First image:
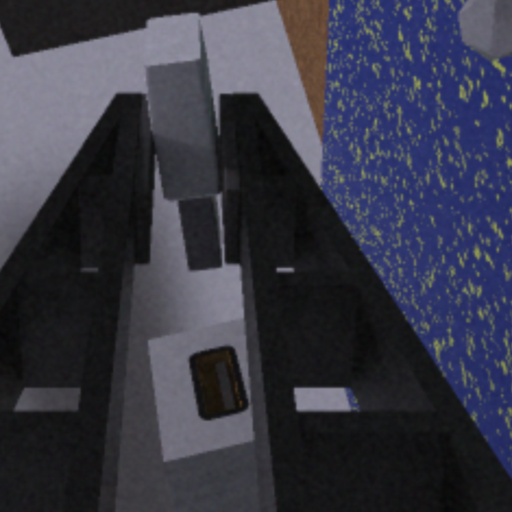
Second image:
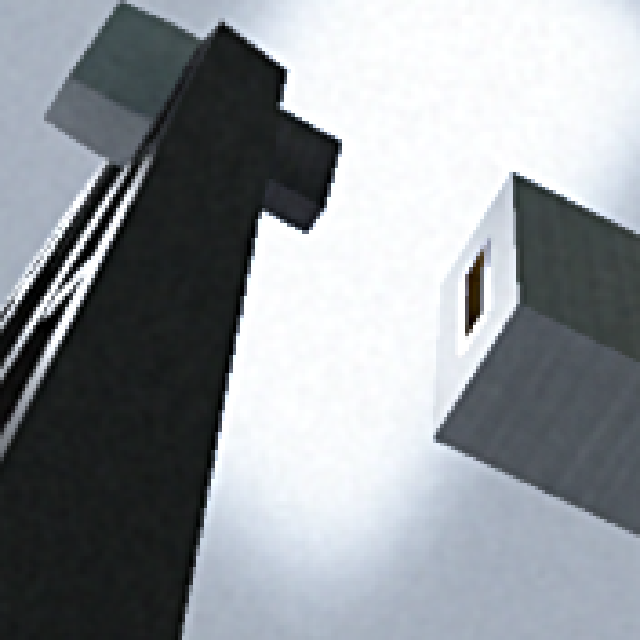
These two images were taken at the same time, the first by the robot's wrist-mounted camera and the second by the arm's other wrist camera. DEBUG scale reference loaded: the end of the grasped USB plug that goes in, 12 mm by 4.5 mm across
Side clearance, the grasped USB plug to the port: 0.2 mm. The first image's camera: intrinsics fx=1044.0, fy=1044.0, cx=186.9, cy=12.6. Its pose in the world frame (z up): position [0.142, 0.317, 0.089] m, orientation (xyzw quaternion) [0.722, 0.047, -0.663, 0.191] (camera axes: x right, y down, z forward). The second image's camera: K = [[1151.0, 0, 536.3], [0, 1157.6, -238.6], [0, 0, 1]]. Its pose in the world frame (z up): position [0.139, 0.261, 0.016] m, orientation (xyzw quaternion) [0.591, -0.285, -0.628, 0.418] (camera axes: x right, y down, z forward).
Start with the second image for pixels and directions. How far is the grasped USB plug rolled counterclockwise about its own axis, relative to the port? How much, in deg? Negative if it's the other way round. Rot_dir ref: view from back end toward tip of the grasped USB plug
-6.8
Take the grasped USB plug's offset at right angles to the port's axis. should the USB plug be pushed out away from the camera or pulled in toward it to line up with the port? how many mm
pulled in toward the camera, 0.6 mm
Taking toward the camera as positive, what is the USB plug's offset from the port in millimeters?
-0.6 mm
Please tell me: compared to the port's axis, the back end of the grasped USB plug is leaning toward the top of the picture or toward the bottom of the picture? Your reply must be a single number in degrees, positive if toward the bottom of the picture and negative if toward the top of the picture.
-1.5
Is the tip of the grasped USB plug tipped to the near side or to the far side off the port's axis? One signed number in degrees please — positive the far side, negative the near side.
+2.5
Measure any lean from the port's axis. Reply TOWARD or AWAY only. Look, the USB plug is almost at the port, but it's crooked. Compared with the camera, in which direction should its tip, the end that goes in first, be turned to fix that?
TOWARD
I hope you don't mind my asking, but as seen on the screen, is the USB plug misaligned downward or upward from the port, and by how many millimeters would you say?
Upward, 3.0 mm
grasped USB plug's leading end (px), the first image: (205, 244)
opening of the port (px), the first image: (217, 381)
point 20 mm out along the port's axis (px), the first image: (191, 260)
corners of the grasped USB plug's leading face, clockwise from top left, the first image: (188, 222), (220, 218), (223, 268), (188, 273)
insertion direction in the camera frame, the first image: [0.19, 0.92, 0.34]
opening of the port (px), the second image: (475, 292)
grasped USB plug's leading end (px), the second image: (326, 186)
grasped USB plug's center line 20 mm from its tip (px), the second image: (169, 102)
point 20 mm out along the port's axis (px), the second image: (319, 216)
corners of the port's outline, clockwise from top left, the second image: (485, 243), (485, 311), (463, 346), (465, 275)
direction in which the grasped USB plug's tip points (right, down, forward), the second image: [0.84, 0.52, 0.16]
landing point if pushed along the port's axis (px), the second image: (484, 265)
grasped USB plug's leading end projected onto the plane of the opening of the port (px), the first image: (231, 367)
